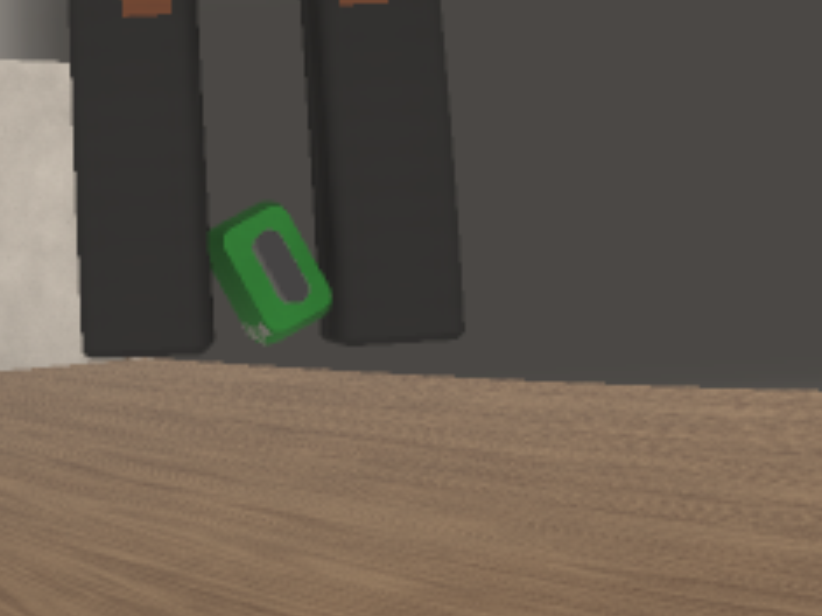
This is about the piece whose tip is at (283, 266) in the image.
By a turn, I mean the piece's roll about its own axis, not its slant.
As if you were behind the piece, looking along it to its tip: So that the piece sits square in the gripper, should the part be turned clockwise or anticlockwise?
Anticlockwise
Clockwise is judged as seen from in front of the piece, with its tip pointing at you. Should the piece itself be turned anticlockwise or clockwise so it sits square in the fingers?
Clockwise
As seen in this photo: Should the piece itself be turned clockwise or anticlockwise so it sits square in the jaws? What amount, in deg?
Clockwise, 26.0°
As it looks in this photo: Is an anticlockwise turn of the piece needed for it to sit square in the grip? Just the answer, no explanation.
No
